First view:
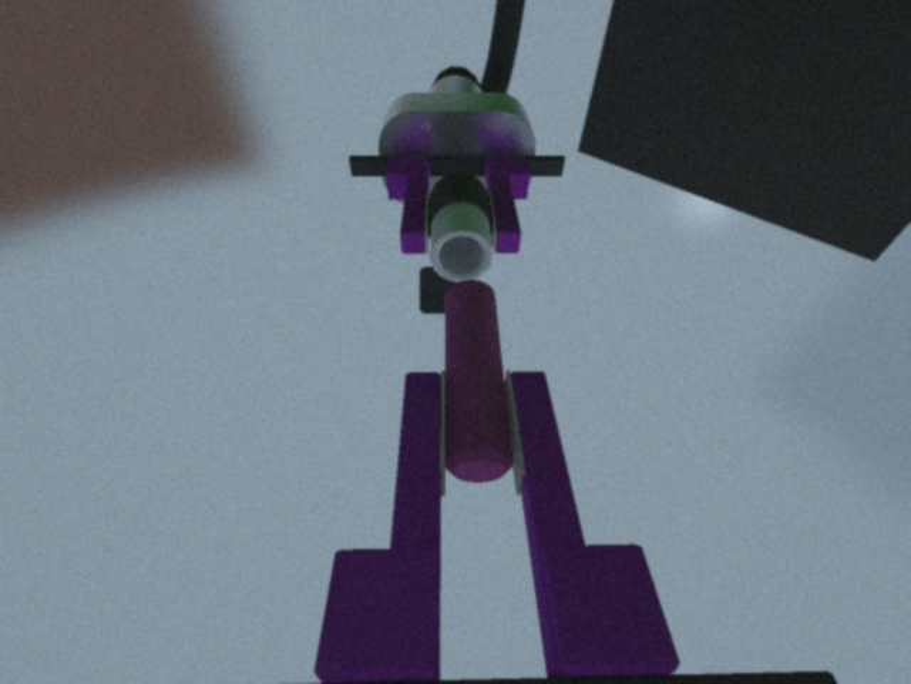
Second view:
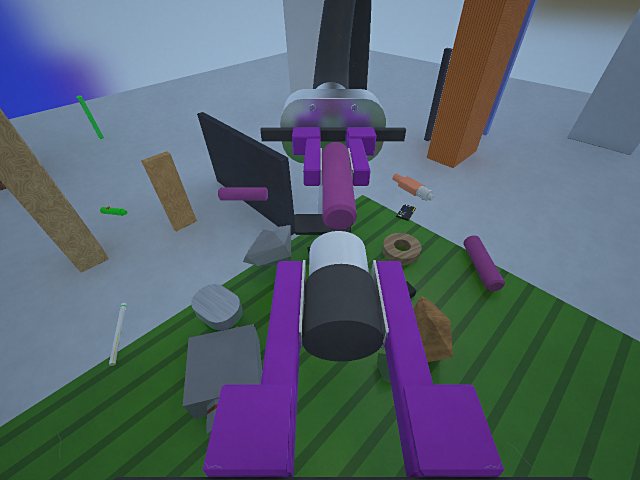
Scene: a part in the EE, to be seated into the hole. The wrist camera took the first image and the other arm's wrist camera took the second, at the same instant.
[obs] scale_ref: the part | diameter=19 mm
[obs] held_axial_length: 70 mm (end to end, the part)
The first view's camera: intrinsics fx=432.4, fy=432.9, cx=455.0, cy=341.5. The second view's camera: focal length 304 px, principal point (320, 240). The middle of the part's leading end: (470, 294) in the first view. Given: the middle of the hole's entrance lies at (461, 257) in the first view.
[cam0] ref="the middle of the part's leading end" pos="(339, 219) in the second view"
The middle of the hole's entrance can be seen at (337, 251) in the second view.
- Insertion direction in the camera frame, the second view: [0.00, 0.68, -0.74]
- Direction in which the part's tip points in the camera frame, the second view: [0.00, 0.72, -0.69]
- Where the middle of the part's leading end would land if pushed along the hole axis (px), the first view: (467, 254)
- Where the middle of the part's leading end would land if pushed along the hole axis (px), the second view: (342, 253)
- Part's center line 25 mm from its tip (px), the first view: (472, 345)
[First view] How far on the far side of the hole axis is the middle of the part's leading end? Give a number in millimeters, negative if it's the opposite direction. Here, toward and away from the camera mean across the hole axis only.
-1.5
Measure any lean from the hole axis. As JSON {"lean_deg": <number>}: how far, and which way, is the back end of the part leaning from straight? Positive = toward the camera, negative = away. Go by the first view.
{"lean_deg": -4}
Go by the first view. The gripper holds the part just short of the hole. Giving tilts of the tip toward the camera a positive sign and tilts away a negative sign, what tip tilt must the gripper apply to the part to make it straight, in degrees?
-4°
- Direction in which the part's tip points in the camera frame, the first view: [-0.01, -0.77, 0.64]
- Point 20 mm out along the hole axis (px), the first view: (462, 287)
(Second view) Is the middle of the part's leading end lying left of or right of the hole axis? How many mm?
2.4 mm right
